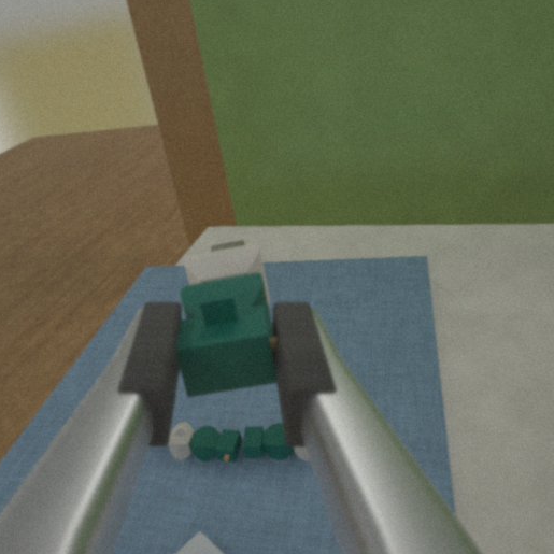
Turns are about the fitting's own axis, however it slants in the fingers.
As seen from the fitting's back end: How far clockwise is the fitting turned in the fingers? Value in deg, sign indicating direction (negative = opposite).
-11.2
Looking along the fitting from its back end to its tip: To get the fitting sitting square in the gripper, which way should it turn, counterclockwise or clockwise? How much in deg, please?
Clockwise, 11.2°
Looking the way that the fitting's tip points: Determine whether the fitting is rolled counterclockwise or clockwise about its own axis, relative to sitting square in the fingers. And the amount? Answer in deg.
Counterclockwise, 11.2°
